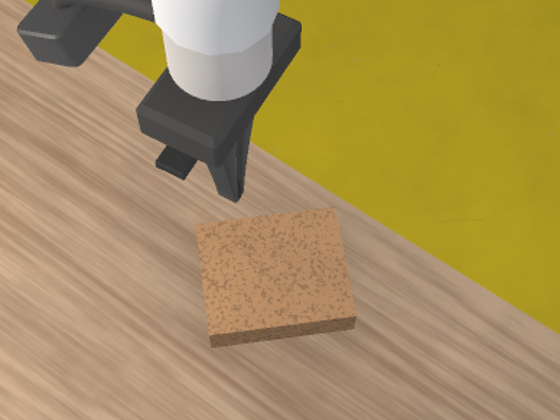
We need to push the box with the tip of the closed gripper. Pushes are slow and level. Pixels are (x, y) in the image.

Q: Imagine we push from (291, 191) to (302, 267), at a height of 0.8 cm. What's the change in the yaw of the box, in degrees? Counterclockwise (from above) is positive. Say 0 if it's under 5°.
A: -25
